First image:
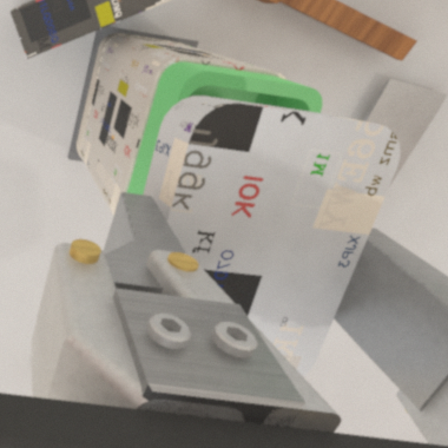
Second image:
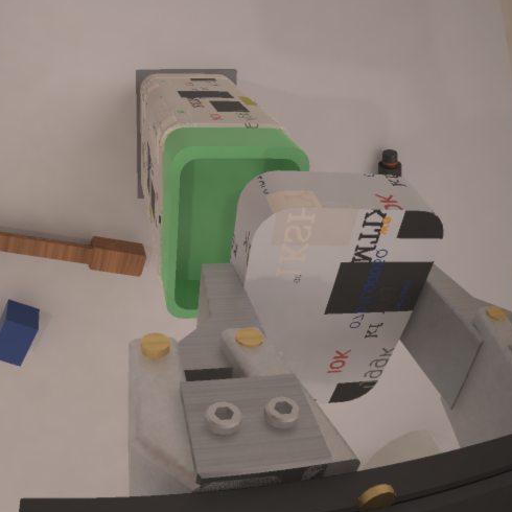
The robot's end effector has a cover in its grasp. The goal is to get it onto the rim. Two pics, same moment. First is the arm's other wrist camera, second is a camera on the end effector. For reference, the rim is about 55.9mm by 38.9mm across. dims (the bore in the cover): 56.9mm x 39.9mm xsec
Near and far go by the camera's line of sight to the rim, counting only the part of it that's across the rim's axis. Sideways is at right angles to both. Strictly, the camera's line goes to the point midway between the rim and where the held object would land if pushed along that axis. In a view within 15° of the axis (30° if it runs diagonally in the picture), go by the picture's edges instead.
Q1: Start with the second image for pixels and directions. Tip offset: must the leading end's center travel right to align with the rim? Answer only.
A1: no

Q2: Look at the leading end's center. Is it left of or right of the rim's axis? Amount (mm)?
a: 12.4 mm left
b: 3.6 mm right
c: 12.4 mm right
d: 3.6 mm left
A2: c

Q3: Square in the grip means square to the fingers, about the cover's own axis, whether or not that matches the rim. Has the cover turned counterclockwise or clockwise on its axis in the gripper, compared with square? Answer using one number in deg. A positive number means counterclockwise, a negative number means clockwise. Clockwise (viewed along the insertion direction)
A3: 0.3

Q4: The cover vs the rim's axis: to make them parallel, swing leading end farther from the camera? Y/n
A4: yes

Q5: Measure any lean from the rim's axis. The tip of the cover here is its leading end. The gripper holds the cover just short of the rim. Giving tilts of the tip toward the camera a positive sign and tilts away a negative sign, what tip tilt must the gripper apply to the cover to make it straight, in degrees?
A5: -4.3°

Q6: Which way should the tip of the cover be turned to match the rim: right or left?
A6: Left
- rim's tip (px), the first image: (222, 178)
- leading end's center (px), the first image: (222, 234)
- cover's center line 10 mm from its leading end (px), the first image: (247, 252)
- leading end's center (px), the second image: (311, 282)
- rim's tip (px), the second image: (235, 239)
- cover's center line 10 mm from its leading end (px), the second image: (322, 311)
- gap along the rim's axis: 29.2 mm
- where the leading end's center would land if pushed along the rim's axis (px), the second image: (276, 225)
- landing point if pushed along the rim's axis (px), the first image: (177, 187)

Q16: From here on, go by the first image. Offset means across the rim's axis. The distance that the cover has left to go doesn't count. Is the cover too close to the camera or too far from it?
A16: Too close

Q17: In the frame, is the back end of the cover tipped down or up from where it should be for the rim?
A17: up
